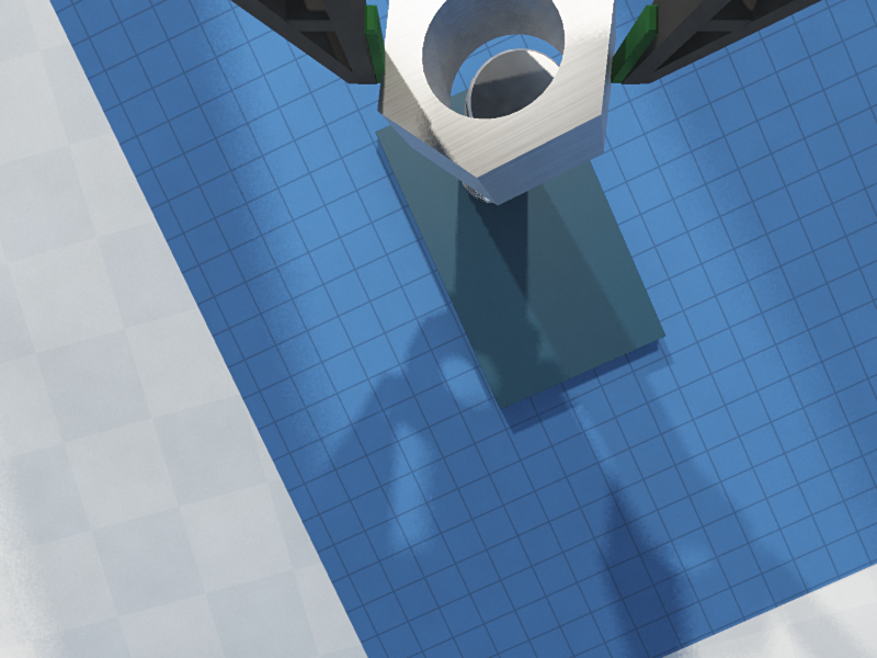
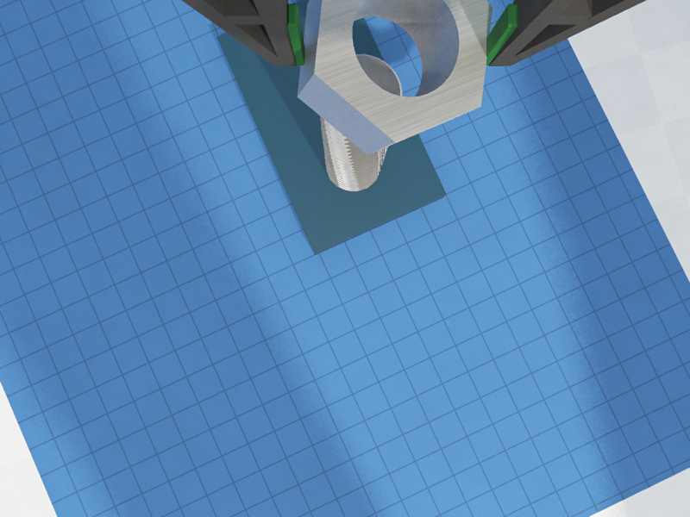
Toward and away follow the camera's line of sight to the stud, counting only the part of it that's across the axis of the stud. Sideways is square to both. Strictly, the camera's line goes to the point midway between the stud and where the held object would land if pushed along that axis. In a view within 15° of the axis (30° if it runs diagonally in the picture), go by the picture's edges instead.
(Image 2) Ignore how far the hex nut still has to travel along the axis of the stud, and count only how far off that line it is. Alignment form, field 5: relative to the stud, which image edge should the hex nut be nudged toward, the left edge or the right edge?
Left edge

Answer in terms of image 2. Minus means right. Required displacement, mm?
3 mm

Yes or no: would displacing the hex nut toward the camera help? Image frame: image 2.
Yes

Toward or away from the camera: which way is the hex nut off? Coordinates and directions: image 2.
Away from the camera

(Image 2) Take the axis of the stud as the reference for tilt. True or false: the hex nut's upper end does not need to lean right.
true

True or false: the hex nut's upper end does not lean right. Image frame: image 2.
false

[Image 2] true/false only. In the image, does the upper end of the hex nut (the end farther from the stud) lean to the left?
false

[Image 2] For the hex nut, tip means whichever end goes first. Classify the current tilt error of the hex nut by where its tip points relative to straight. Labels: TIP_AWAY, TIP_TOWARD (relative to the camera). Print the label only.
TIP_AWAY

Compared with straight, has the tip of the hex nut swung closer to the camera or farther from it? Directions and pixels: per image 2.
farther
